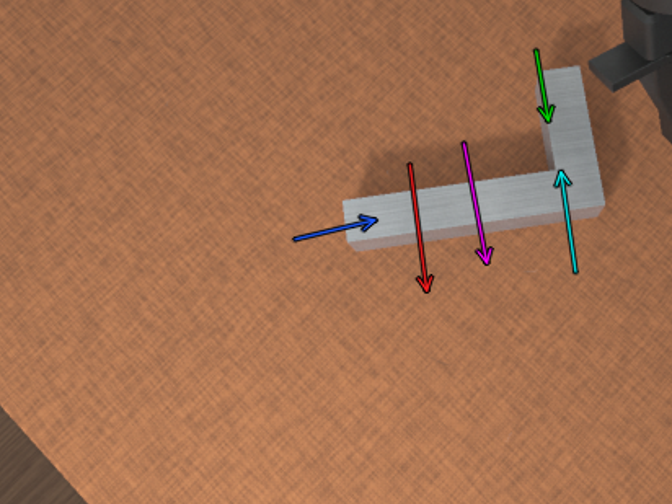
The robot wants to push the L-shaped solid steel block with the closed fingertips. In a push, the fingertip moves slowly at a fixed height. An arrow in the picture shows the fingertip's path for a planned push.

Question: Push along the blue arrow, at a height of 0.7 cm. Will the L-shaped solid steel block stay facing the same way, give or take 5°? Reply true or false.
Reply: true
